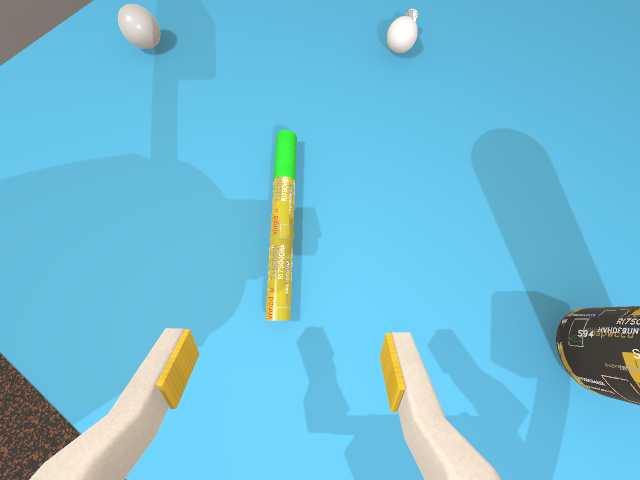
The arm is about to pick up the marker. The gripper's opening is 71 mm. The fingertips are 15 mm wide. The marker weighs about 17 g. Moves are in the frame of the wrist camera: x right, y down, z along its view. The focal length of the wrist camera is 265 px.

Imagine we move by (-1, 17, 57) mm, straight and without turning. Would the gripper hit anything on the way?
No.

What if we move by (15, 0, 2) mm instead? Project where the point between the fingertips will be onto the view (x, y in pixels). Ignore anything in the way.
(328, 341)

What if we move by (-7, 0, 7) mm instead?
(275, 336)
